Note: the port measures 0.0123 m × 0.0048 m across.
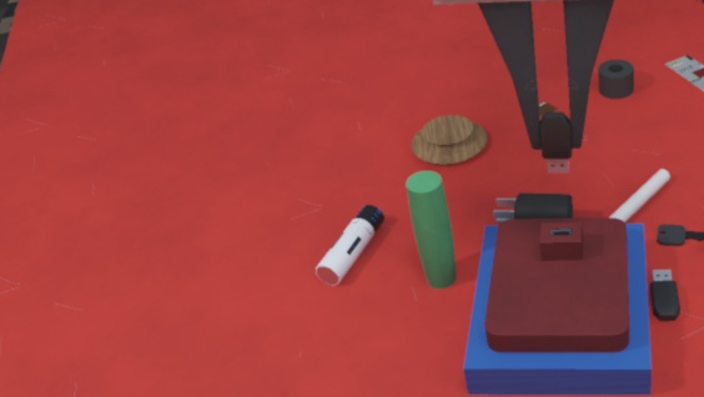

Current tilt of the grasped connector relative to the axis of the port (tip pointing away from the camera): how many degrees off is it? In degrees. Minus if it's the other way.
+2.8
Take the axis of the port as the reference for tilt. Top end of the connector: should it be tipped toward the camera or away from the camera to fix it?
away
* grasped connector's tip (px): (558, 170)
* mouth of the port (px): (561, 231)
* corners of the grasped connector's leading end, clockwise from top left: (548, 168), (568, 167), (568, 172), (547, 173)
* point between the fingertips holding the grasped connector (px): (556, 146)
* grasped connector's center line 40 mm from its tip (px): (554, 115)
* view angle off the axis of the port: 48.2 degrees
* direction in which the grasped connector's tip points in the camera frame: [0.07, 0.76, 0.65]
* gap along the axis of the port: 47.3 mm
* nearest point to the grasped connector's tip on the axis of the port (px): (556, 171)
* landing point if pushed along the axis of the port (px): (562, 231)
